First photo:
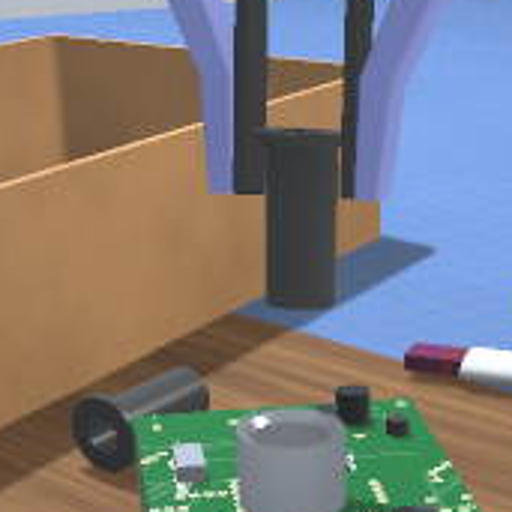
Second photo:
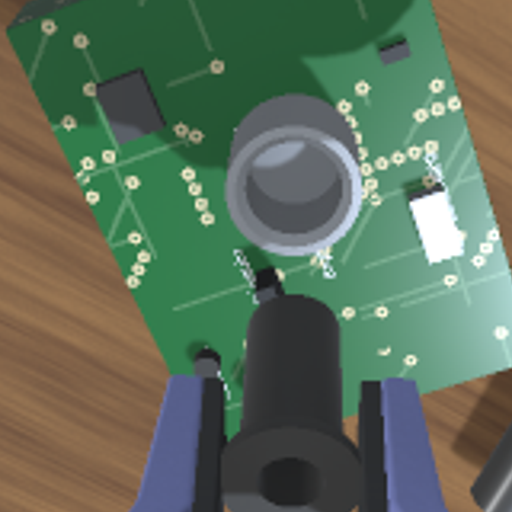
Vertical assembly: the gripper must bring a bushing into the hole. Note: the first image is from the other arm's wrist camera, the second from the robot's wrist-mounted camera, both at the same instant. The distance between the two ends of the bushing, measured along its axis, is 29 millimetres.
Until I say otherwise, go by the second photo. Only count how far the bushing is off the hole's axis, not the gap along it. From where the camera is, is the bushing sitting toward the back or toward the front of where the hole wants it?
back
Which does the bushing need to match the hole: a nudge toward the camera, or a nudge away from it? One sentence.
It needs a nudge toward the camera.
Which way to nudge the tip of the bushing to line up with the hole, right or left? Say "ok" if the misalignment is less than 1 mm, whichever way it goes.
ok
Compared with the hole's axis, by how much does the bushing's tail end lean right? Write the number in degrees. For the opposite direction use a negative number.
-0.2
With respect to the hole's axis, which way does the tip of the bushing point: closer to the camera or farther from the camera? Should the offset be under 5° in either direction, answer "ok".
closer
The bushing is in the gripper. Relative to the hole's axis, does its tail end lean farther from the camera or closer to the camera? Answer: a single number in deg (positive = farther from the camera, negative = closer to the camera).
7.6
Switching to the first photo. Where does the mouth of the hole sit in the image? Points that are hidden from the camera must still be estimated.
(290, 428)
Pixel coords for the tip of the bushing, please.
(300, 303)
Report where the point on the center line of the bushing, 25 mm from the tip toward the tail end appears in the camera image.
(301, 153)
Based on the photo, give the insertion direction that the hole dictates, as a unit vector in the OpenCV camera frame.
[-0.02, 0.88, 0.48]
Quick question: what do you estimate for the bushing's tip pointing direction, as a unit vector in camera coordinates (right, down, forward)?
[-0.04, 0.93, 0.36]
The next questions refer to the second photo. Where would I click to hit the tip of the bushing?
(293, 333)
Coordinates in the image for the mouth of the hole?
(293, 193)
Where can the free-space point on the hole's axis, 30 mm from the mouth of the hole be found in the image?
(292, 291)
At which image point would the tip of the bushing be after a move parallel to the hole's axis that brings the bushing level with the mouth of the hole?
(294, 271)
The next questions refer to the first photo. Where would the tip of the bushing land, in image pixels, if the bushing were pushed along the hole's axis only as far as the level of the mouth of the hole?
(303, 404)
